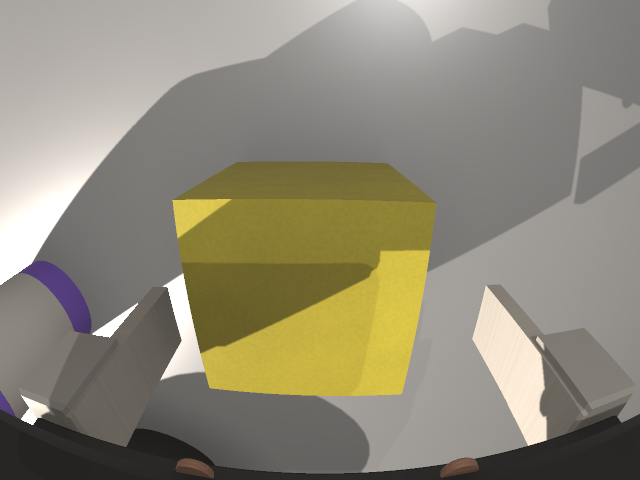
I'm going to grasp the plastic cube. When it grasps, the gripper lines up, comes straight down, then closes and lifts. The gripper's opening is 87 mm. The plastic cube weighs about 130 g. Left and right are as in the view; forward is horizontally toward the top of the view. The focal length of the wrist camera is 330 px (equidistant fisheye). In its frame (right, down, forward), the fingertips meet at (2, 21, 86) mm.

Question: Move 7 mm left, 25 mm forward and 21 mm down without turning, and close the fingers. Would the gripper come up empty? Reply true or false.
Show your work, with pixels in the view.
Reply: Open fingertips: (170, 208) and (445, 205)
Their height above the table: 17 mm
Way in: clear.
The fingers overlap it by 35 mm from their tips.
Width at the pads: 51 mm
Once gripped, the pads press on it head-on.
Weight: about 130 g
Center of mass: (308, 264), 15 mm horizontally from the middle of where it's gripped
The pads can hold that.
Answer: false
